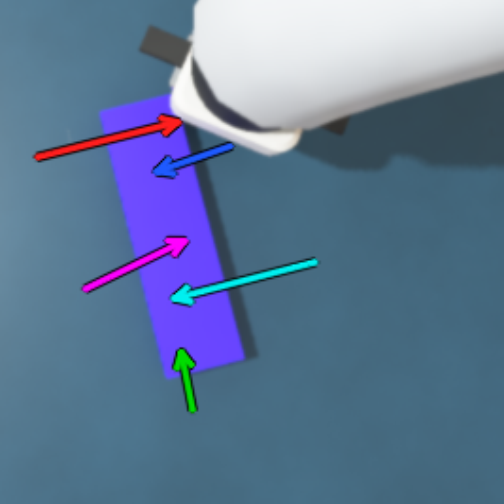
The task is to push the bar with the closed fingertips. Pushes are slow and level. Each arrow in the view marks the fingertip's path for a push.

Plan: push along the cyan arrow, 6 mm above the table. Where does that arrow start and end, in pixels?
From (314, 262) to (174, 298)

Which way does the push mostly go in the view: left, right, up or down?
left

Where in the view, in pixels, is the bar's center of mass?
(169, 232)

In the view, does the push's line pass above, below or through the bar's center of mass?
Below it

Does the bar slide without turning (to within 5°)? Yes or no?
No
